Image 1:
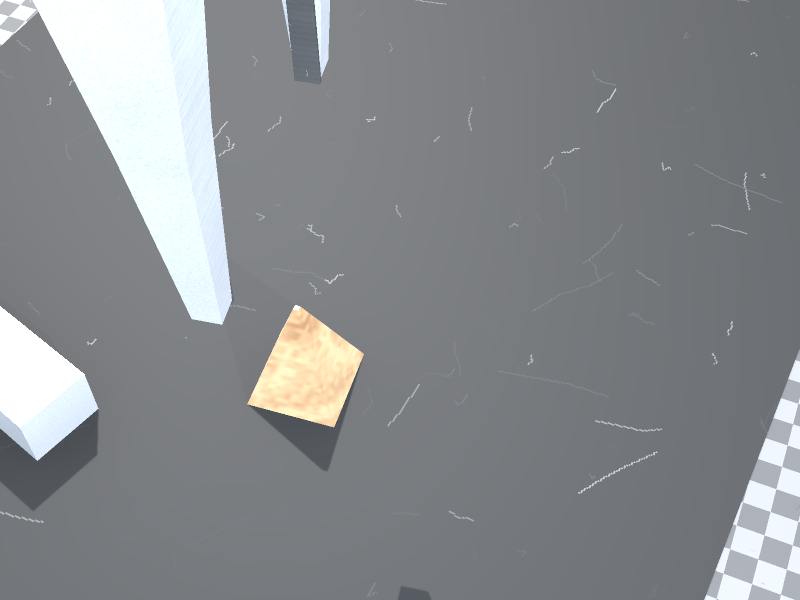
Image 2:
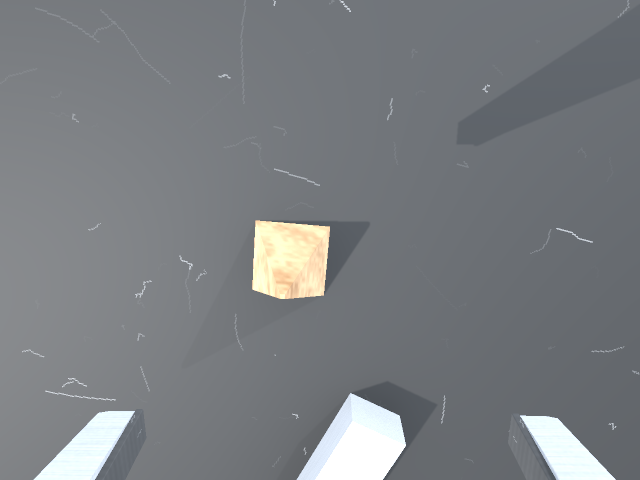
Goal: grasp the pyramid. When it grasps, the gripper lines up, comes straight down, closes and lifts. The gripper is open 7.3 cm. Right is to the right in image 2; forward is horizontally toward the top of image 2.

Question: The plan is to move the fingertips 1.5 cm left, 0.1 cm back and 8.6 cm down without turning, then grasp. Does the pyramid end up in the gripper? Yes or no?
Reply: Yes
